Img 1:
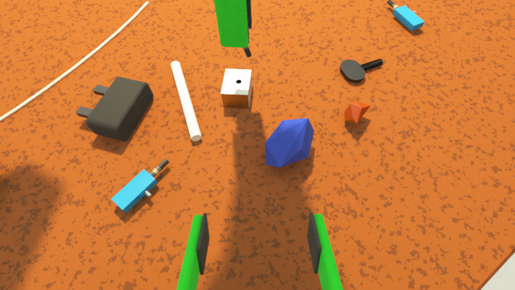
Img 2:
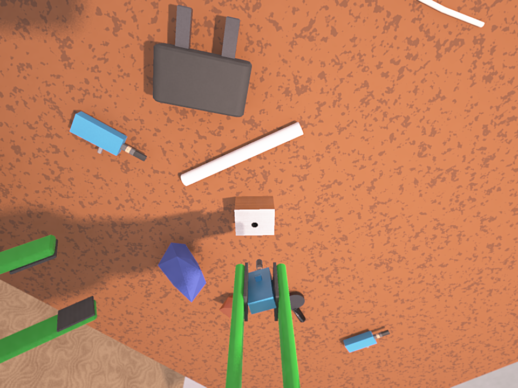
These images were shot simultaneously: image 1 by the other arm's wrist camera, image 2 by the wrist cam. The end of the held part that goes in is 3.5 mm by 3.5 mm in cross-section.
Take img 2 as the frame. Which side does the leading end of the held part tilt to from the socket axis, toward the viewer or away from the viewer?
Away

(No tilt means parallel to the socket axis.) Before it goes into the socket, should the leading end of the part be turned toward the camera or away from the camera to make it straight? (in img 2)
toward

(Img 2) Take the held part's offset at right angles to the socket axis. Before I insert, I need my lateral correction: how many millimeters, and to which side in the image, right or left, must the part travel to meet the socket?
2.2 mm, left
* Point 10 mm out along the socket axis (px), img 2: [254, 234]
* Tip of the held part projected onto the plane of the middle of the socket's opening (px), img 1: [251, 79]
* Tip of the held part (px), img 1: [249, 55]
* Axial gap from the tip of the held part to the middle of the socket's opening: 23.6 mm
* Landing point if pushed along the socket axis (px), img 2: [258, 236]
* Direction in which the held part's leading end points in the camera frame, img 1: [0.30, 0.53, 0.80]

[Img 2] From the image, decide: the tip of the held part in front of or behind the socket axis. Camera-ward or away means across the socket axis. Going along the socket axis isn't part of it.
Behind

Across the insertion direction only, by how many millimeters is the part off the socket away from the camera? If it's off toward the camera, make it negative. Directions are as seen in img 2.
+9.0 mm
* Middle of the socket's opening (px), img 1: [238, 81]
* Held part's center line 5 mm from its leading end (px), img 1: [246, 49]
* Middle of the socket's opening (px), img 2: [254, 224]
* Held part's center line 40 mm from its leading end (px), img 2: [262, 304]
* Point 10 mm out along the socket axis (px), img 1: [237, 71]
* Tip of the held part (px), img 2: [259, 261]
